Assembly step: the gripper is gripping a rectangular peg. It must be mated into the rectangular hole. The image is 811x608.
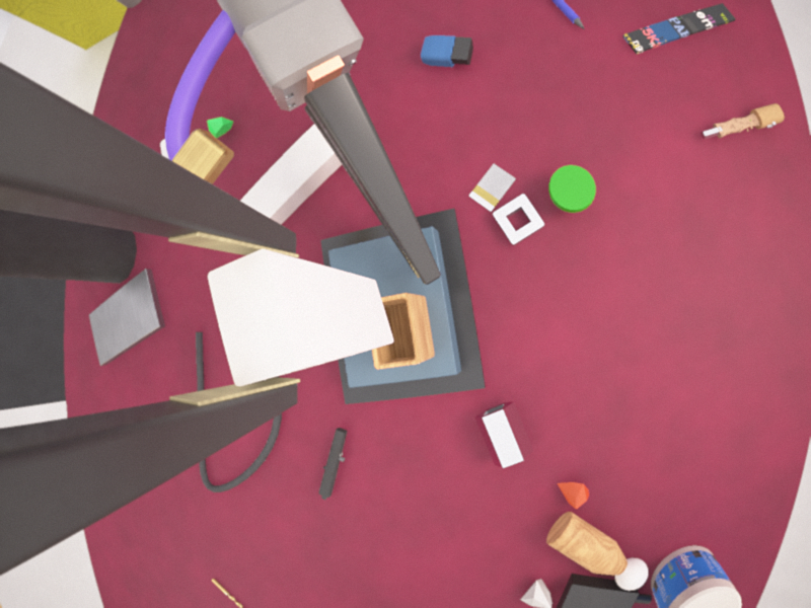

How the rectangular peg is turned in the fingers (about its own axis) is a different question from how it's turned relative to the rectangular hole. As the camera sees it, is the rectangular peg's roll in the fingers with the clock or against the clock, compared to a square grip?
against the clock

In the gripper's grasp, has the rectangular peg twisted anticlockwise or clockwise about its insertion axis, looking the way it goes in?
Anticlockwise

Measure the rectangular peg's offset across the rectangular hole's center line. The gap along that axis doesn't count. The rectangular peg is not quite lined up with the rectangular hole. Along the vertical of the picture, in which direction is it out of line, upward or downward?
Upward

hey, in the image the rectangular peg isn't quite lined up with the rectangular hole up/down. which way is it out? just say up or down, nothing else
up

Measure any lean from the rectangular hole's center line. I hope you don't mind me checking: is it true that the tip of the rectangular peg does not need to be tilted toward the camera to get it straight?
No

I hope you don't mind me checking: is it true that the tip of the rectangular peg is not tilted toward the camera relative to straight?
Yes

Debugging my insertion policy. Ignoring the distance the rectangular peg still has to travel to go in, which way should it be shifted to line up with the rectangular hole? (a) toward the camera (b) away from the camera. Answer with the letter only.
a

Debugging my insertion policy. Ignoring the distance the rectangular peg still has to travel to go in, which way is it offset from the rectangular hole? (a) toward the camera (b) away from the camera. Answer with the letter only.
b

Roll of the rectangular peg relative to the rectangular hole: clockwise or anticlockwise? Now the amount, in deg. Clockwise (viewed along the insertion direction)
anticlockwise, 8°

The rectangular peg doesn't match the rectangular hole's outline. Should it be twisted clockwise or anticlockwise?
clockwise

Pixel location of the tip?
(365, 316)

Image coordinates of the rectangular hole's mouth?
(391, 331)

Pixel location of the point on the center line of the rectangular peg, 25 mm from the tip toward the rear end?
(350, 316)

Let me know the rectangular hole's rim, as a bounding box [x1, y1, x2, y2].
[368, 297, 415, 364]

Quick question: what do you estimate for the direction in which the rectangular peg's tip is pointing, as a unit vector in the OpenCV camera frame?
[0.21, 0.02, 0.98]

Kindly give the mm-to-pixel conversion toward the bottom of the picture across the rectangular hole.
1.8

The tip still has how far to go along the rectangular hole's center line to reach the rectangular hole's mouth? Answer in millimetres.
27 mm

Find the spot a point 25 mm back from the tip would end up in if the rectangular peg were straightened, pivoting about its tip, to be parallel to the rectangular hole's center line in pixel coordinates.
(345, 316)

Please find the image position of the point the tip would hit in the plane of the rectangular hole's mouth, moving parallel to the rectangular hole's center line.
(383, 316)
